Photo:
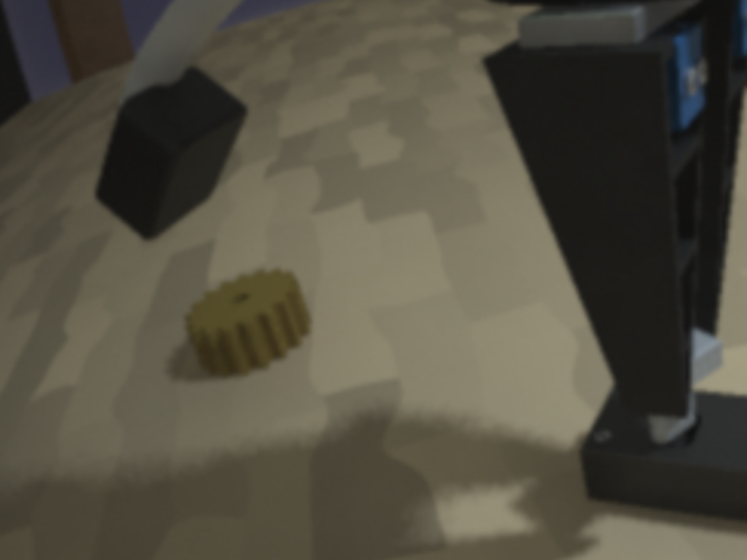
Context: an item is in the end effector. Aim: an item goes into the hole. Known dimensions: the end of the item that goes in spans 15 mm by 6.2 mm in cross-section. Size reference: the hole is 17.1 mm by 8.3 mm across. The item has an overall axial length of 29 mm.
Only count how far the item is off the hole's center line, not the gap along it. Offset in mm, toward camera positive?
2 mm
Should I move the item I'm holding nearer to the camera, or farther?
I should move it farther.
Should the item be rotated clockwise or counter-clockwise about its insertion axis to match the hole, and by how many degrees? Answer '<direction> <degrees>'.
counter-clockwise 30
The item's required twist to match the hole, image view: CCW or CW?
CCW
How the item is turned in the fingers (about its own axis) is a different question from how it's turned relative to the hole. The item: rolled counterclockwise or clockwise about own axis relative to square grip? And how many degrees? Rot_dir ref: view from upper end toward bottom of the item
clockwise, 30°
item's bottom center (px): [673, 427]
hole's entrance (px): [682, 429]
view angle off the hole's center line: 51°
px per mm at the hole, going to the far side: 2.2
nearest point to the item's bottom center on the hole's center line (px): [682, 421]
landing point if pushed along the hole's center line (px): [673, 434]
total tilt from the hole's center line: 1°
